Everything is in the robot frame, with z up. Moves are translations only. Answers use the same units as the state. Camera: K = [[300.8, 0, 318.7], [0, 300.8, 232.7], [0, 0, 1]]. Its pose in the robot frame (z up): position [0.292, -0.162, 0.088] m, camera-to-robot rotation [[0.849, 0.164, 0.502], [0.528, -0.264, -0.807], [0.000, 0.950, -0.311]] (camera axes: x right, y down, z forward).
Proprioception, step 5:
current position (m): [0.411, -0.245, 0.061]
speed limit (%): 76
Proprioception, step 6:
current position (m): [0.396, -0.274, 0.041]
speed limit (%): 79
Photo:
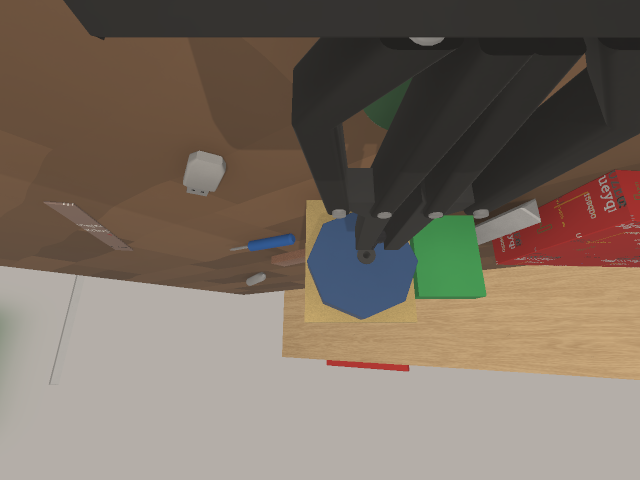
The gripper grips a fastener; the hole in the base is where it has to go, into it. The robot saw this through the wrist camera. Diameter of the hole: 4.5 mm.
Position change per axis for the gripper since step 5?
[-0.015, -0.029, -0.020]
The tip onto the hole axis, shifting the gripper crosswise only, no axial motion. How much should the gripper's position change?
[-0.002, -0.001, 0.002]
